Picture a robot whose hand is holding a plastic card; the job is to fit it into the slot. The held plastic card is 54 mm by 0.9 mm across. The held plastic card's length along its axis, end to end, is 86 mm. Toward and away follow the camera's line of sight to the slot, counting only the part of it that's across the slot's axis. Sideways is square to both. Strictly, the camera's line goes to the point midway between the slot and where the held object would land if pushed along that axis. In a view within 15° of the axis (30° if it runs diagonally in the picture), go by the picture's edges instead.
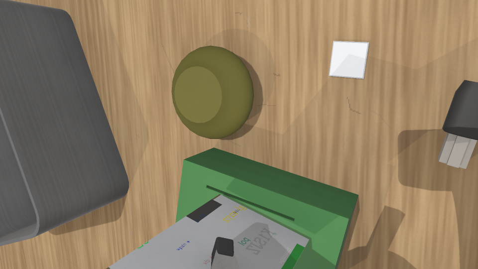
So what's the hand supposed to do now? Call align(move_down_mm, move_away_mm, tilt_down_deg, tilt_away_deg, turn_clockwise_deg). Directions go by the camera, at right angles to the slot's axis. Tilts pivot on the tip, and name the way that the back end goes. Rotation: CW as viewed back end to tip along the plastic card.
align(-10.6, 3.9, 0, 1, -6)
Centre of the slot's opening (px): x=247, y=202
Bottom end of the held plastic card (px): x=261, y=216
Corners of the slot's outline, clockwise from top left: x=207, y=185, x=292, y=218, x=292, y=220, x=207, y=188
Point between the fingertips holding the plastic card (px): x=219, y=257
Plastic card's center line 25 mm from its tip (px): x=241, y=236
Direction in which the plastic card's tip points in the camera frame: [0.44, -0.16, 0.89]
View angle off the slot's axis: 33°
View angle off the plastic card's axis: 32°
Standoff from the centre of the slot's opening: 4.1 mm
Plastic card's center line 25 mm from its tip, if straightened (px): x=241, y=236
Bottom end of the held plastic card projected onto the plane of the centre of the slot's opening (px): x=264, y=213
